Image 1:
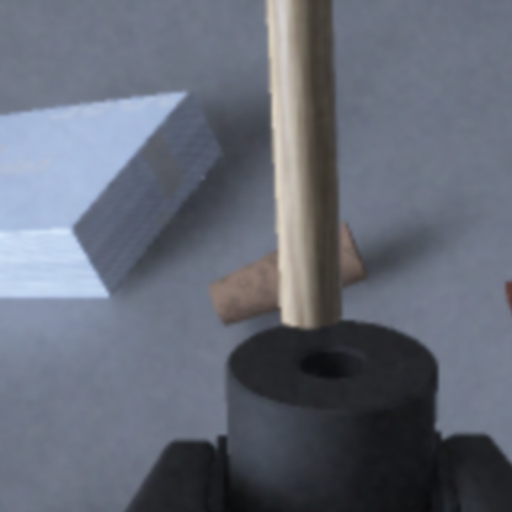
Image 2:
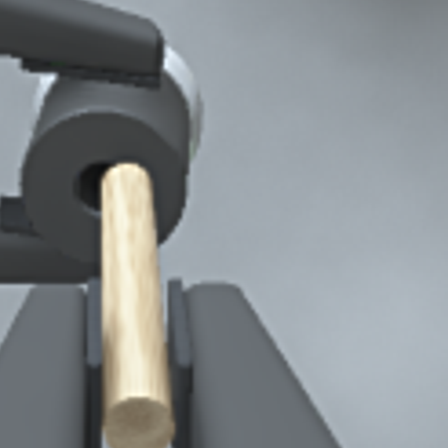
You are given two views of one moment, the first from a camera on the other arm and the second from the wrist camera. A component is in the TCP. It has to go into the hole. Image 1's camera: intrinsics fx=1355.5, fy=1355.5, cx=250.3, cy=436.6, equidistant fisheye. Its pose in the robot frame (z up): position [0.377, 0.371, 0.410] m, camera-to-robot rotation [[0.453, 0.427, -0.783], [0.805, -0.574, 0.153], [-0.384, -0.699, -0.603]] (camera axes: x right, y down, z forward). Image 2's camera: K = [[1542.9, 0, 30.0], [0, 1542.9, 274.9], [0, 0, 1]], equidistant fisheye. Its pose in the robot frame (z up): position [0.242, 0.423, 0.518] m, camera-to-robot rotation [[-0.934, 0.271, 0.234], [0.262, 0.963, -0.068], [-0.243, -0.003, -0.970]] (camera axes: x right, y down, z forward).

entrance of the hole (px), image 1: (332, 361)
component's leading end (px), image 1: (311, 317)
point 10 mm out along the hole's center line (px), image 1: (332, 265)
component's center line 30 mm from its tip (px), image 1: (300, 10)
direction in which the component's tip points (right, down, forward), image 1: [0.05, 0.90, 0.42]
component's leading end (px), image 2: (126, 187)
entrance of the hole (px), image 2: (102, 188)
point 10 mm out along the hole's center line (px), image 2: (96, 217)
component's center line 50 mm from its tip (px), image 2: (135, 367)
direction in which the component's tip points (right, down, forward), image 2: [0.04, -0.38, 0.93]
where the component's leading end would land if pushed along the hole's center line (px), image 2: (128, 178)
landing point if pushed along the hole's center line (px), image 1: (311, 348)

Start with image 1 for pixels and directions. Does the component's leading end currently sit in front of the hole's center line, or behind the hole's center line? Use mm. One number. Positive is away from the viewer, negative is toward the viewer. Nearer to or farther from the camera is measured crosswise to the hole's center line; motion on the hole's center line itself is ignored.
+3

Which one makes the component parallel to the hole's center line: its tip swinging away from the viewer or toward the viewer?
away

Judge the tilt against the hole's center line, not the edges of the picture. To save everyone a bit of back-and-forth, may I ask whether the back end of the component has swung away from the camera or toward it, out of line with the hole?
Away

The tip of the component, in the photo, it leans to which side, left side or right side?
right

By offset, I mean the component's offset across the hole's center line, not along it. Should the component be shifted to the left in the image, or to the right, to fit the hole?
It should be shifted to the right.
